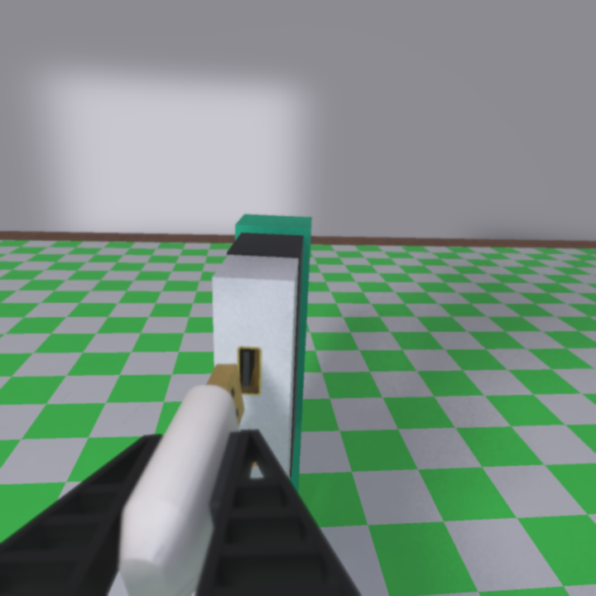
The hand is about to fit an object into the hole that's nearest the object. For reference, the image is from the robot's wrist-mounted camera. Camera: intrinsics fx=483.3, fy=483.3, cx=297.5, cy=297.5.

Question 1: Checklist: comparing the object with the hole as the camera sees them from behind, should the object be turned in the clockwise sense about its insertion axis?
Yes
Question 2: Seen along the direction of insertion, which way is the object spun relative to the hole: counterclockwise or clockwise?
It's spun counterclockwise.
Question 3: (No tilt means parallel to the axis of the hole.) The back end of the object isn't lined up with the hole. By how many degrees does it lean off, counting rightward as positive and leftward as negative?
-2°
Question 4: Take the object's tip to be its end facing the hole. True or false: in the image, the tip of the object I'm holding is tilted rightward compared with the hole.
True
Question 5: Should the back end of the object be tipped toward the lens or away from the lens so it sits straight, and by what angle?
Toward the lens, 6°
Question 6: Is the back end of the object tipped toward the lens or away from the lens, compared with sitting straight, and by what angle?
Away from the lens, 6°
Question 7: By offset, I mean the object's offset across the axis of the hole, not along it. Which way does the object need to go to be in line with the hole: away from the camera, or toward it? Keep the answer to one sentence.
It needs to go away from the camera.
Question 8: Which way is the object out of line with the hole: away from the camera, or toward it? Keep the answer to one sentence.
It is out of line toward the camera.
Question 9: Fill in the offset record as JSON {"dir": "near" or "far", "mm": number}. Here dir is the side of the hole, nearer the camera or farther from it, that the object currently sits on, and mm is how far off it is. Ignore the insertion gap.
{"dir": "near", "mm": 4.1}
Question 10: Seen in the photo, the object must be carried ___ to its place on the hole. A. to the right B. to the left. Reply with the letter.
A
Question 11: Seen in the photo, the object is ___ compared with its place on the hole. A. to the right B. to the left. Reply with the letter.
B
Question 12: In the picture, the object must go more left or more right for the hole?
More right
